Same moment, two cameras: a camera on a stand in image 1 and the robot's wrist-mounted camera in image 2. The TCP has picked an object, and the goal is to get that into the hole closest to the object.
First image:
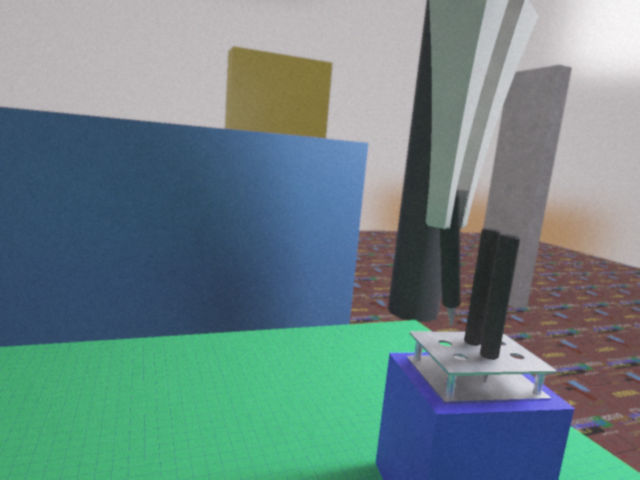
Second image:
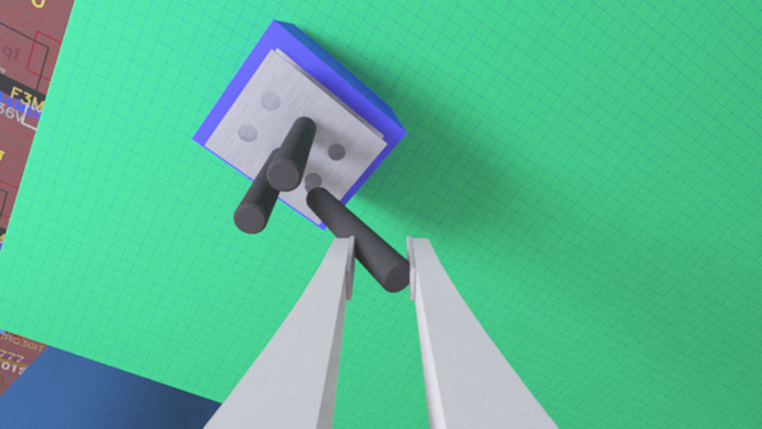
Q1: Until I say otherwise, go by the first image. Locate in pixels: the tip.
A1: [451, 325]
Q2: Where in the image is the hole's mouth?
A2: [445, 342]
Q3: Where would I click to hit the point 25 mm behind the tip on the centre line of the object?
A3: [451, 294]
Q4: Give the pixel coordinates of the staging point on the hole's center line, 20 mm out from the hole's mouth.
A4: [449, 313]
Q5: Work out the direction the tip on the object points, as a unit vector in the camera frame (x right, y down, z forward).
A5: [0.15, 0.86, 0.49]
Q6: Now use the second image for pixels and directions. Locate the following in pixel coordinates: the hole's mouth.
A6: [313, 181]
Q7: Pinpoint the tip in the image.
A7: [305, 186]
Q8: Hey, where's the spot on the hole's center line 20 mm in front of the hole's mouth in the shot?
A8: [310, 194]
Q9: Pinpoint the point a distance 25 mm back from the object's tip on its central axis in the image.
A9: [322, 203]
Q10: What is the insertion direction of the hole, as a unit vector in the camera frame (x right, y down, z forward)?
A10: [-0.08, -0.40, 0.91]
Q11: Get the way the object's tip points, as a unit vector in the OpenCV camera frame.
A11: [-0.45, -0.35, 0.82]
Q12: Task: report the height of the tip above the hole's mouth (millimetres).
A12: 12 mm
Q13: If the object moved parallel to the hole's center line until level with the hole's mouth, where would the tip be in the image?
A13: [307, 178]
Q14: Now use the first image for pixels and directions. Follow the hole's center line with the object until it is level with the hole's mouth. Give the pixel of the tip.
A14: [448, 342]
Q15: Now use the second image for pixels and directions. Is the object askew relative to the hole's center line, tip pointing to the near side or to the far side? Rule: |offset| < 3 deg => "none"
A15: Far side
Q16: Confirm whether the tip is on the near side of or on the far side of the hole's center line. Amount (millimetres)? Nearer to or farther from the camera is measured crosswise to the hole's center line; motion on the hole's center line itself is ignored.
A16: 0 mm
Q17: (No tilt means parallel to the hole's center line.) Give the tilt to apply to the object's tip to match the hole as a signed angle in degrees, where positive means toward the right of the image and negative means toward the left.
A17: +21.4°
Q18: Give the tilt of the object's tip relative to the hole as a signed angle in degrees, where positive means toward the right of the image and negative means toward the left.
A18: -21.4°
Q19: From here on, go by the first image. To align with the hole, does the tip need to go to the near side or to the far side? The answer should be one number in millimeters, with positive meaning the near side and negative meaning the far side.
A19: 2
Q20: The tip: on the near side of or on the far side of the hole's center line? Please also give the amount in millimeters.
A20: Far side, 2 mm
